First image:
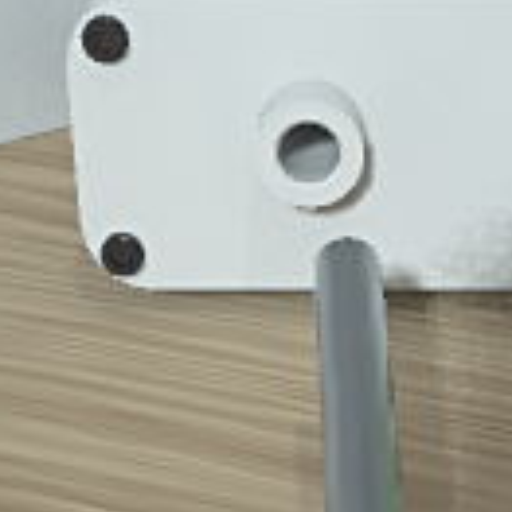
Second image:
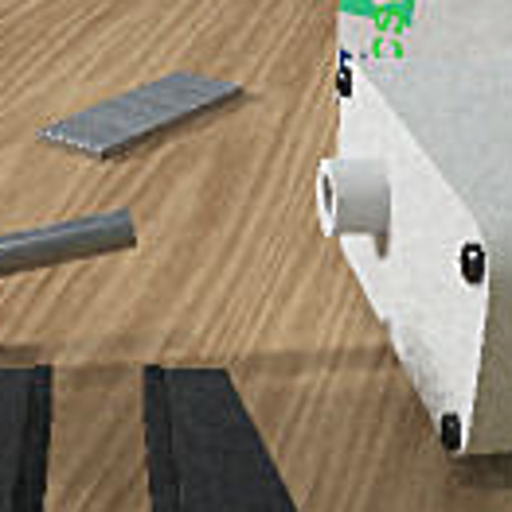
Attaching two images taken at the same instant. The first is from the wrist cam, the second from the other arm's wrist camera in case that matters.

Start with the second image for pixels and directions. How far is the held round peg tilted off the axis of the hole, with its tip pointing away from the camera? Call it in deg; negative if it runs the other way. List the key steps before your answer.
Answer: If it were straight, the held round peg would be seen about 85° from end-on
It's seen about 86° from end-on
Its tail end leans 86 - 85 = 1° away from the camera, so its tip points towards the camera
Final answer: -1

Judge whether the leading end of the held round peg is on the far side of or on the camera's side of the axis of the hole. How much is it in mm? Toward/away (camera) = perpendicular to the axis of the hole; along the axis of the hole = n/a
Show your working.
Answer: The second image: tip at (132, 227), hole at (326, 197)
The first image: tip at (347, 266), hole at (308, 154)
Let g be the gap along the axis, d the offset away from the second image's camera, and s the offset downward in the second image
s ≈ 3.7 mm
In the second image it looks 33.5 mm out along the axis: 0.97 g + 0.23 d = 33.5
In the first image it looks 5.5 mm across the axis (right is positive): -0.84 d + 0.54 s = 5.5
Solving: g = 35.5 mm, d = -4.2 mm
Final answer: Camera's side, 4.2 mm

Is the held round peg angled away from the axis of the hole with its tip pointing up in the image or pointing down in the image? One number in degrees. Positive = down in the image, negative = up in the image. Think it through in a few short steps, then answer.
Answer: Tip at (132, 227)
20 mm back along its center line: (18, 252)
If it were straight, that would be at (16, 233)
The difference has a component of 18.8 px down in the image
At about 5.78 px/mm, that's 18.8 / 5.78 = 3.3 mm
Its tail end leans asin(3.3 / 20) = 9° that way, so its tip points up in the image
Final answer: -9
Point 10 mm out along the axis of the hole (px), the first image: (306, 179)
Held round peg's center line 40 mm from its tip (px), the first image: (363, 487)
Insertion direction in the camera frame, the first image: [0.00, -0.50, 0.86]
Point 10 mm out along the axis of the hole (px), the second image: (271, 199)
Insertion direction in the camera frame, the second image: [1.00, -0.06, 0.06]
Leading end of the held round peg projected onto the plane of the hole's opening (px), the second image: (332, 217)
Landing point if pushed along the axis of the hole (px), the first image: (351, 166)

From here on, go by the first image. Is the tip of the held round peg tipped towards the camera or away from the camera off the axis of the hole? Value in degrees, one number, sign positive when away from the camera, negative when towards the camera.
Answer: -9

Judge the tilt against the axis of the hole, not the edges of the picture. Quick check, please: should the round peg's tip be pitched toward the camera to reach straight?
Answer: No

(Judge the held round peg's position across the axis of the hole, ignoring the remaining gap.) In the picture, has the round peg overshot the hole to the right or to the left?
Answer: It has overshot to the right.

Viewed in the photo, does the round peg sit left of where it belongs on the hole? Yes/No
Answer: No
